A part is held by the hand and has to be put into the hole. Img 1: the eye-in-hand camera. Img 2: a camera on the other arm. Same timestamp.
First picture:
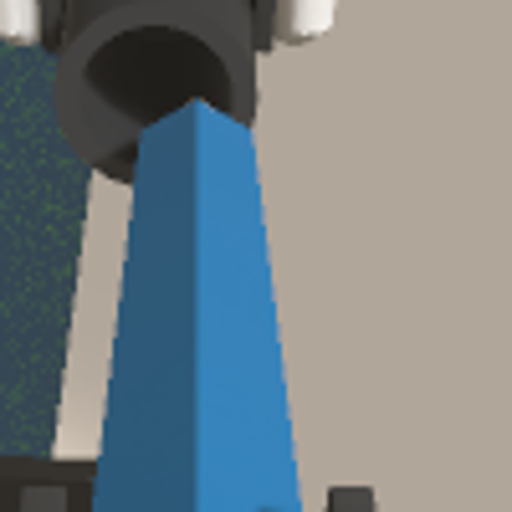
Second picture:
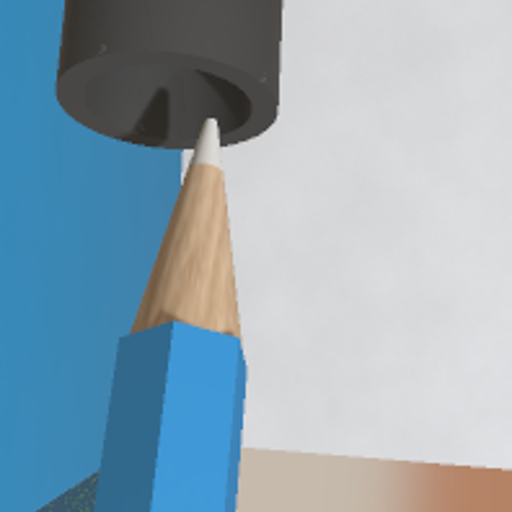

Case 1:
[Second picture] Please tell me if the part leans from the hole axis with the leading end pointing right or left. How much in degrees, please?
2.6 degrees right
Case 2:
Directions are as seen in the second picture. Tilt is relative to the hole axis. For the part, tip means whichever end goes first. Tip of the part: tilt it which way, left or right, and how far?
2.6° to the left
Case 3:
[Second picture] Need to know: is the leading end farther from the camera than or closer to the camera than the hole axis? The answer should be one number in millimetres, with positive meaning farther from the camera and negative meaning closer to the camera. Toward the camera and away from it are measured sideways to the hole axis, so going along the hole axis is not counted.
-0.9
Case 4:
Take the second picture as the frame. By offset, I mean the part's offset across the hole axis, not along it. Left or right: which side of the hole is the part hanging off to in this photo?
right
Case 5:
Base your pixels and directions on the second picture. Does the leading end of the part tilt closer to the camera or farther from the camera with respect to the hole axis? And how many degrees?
13.0 degrees farther
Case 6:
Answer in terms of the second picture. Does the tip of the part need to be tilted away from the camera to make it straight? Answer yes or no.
no
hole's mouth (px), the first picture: [155, 98]
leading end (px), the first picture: [196, 104]
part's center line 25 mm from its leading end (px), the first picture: [196, 177]
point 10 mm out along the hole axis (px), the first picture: [153, 152]
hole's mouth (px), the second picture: [168, 104]
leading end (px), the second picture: [211, 121]
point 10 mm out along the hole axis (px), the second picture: [160, 222]
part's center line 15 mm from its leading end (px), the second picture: [192, 285]
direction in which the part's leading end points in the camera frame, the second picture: [0.00, -0.84, 0.54]
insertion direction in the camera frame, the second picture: [0.00, -0.94, 0.33]
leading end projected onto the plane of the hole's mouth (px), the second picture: [212, 103]
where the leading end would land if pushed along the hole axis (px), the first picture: [196, 96]
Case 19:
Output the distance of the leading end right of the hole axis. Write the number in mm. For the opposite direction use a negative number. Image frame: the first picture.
+3.5
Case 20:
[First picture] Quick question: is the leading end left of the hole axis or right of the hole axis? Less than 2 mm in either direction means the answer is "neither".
right
